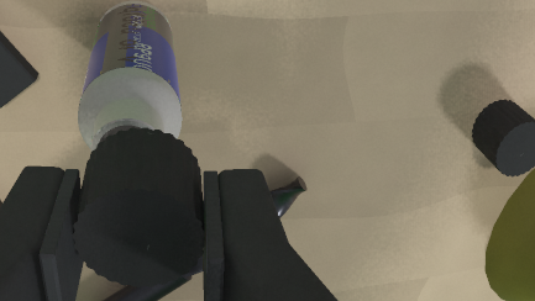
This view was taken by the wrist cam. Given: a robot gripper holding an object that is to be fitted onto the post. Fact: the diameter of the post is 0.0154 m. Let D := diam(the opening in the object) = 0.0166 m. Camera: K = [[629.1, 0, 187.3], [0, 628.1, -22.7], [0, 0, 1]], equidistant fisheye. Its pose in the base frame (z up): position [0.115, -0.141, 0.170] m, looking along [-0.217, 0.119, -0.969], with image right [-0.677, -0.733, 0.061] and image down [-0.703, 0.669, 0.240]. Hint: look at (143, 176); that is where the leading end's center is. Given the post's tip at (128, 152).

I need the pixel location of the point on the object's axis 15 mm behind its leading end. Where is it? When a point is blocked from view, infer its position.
(139, 225)
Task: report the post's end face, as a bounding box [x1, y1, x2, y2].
[90, 119, 165, 183]
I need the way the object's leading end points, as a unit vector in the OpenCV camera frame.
[-0.02, -0.29, 0.96]
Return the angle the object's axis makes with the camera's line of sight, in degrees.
35 deg
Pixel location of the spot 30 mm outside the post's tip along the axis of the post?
(124, 242)
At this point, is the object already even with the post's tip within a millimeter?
no
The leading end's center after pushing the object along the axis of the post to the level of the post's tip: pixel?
(143, 153)
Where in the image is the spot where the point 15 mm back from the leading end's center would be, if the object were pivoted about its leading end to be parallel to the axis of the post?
(143, 222)
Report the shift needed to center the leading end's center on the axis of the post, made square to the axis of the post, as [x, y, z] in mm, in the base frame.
[2.3, 2.0, 0.0]
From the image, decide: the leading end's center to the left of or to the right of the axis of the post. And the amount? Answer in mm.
right, 3.1 mm
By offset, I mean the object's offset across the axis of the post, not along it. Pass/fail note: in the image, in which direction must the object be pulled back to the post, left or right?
Left
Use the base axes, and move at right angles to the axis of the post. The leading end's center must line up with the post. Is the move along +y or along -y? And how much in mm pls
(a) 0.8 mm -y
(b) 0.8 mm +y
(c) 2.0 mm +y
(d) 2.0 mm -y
c
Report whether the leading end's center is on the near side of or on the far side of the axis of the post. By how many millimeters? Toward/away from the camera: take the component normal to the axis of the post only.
far side, 0.2 mm
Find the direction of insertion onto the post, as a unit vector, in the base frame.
[0.00, 0.00, -1.00]
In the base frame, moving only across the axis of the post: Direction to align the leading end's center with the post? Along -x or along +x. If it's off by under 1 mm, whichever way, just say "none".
+x
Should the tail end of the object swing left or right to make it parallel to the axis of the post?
right
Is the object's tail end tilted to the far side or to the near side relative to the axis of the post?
far side
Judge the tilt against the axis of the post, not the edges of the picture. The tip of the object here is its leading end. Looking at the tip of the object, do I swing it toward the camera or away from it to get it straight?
Away
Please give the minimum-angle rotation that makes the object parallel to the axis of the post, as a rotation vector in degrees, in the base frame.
[3, 1, 0]
